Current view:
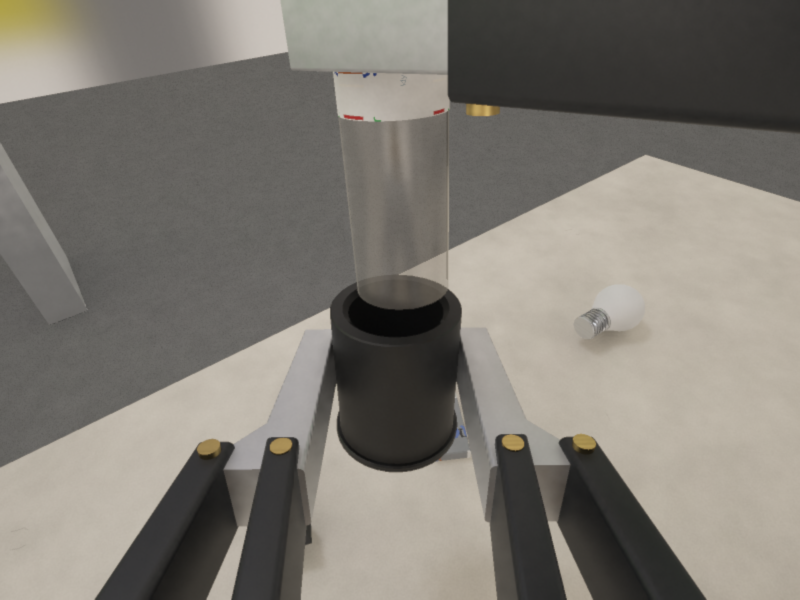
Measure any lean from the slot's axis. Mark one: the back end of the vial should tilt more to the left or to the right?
right
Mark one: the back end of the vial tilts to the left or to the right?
left
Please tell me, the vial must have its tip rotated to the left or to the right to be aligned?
To the left.
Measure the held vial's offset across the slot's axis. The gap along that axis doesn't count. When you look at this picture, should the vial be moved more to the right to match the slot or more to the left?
left
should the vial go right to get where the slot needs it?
no
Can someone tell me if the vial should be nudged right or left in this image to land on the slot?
It should be nudged left.
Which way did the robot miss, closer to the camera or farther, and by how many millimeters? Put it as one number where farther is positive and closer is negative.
+5.2 mm
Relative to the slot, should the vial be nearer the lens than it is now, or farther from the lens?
Nearer
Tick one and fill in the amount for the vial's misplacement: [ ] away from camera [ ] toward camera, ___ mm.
Away from camera, 5.2 mm
